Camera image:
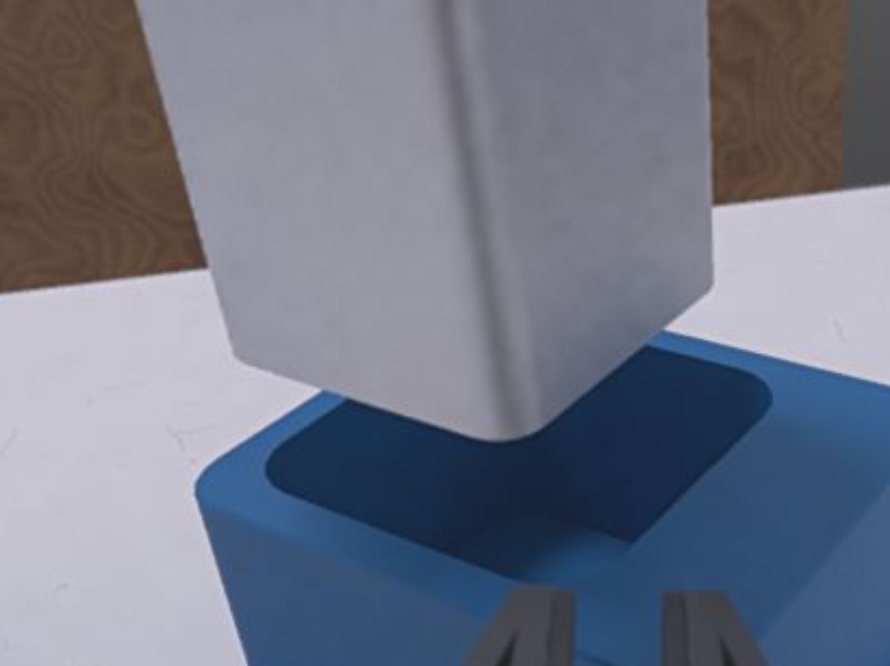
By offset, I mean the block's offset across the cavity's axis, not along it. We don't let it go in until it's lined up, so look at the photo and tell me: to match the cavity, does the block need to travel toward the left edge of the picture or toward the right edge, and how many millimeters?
Toward the right edge, 4 mm
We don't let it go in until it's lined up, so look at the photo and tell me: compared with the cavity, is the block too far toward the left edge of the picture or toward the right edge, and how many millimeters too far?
Toward the left edge, 4 mm
